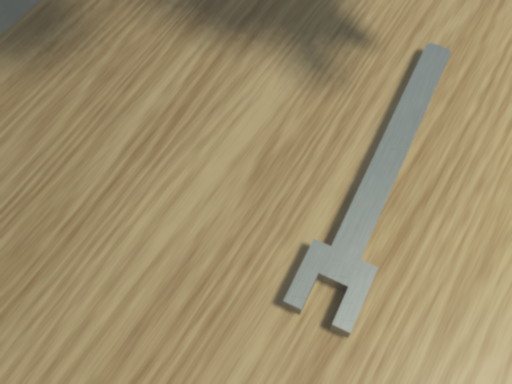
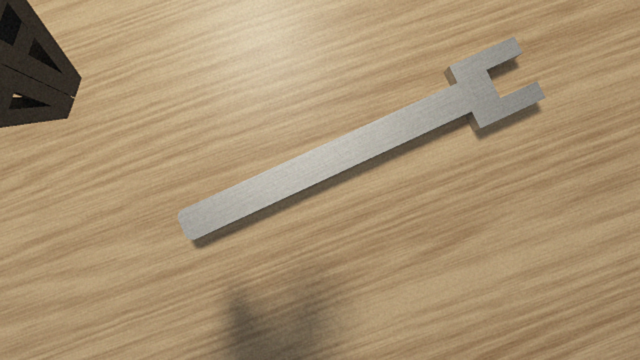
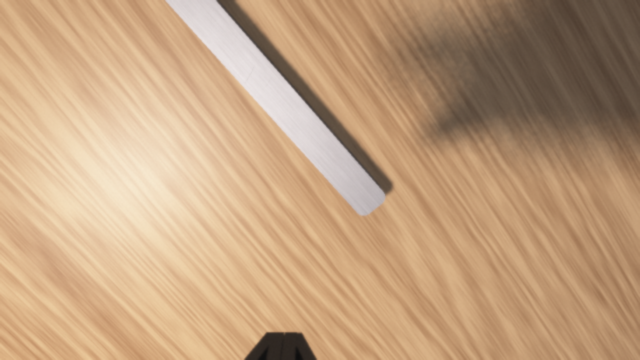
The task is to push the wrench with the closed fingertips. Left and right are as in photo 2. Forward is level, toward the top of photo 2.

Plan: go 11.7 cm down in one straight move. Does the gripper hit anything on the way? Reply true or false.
true
